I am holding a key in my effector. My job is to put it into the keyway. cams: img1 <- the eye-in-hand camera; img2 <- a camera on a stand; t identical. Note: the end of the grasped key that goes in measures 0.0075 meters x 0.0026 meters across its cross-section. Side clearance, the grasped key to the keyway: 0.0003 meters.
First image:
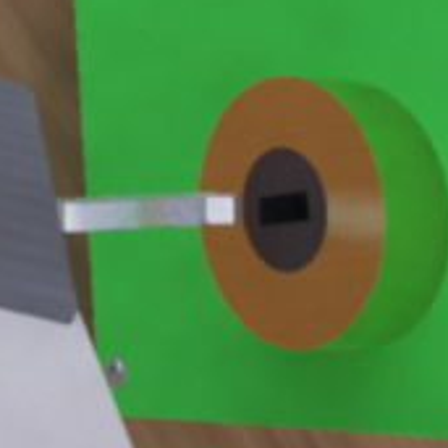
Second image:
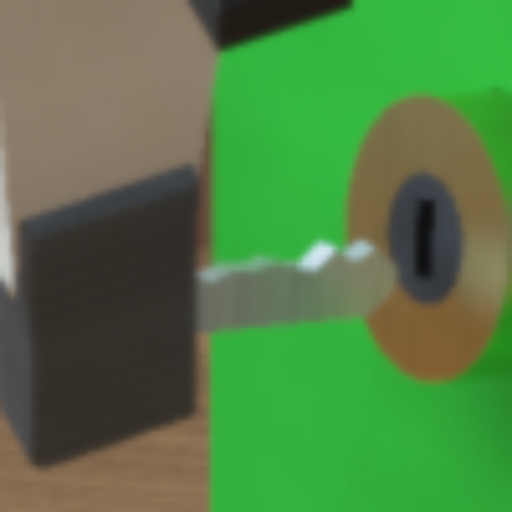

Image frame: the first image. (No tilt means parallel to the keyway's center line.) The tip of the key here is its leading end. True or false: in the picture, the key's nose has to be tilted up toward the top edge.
False
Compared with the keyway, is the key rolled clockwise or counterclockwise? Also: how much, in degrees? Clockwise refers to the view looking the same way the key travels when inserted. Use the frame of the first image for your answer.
clockwise, 10°
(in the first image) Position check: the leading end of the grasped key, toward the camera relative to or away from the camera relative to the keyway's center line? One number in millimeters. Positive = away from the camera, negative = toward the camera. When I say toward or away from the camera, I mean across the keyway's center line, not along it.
3.6
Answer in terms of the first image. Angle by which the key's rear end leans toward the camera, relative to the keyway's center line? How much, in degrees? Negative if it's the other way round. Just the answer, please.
0
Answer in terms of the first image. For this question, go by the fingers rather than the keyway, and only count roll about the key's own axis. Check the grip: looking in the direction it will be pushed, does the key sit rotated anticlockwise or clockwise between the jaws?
It sits rotated anticlockwise between the jaws.
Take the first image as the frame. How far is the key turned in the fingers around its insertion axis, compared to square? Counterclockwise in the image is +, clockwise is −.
29°
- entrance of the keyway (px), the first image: [283, 209]
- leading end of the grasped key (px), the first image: [232, 206]
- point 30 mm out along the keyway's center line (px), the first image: [54, 200]
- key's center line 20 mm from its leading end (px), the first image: [84, 214]
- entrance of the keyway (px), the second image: [425, 238]
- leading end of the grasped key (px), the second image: [388, 275]
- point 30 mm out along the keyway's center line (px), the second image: [172, 256]
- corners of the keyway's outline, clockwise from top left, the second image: [416, 197], [434, 200], [433, 280], [415, 276]
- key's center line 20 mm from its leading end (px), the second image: [228, 290]
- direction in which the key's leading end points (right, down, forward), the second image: [0.75, -0.08, 0.66]
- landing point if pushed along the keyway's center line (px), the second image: [421, 273]
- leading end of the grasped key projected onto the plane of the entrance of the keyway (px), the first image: [260, 207]
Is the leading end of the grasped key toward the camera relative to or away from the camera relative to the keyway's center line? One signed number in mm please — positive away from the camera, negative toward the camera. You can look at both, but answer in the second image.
1.1
